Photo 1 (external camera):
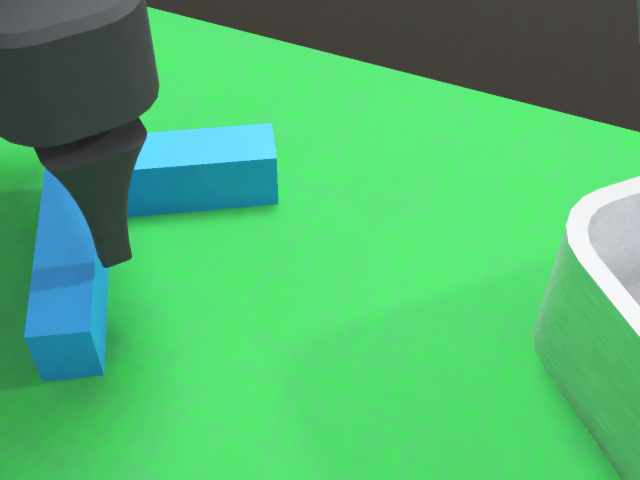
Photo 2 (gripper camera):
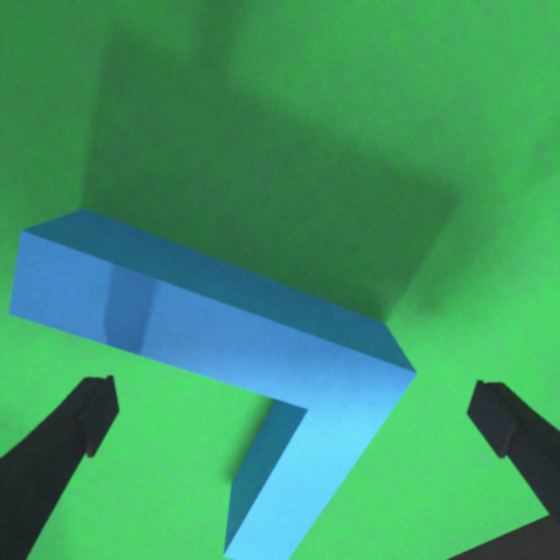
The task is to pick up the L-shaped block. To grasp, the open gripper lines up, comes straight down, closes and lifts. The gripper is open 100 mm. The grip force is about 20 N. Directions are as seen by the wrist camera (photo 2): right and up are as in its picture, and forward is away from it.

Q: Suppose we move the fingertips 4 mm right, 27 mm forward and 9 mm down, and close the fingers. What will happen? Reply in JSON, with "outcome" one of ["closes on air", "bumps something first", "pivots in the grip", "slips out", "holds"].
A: {"outcome": "holds"}

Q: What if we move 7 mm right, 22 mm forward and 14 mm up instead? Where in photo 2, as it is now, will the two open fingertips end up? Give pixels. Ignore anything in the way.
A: (169, 330) and (455, 335)

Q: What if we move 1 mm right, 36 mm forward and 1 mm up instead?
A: (164, 359) and (420, 363)

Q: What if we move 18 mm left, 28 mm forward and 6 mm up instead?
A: (106, 349) and (379, 353)

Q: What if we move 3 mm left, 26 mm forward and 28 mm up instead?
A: (145, 288) and (422, 294)
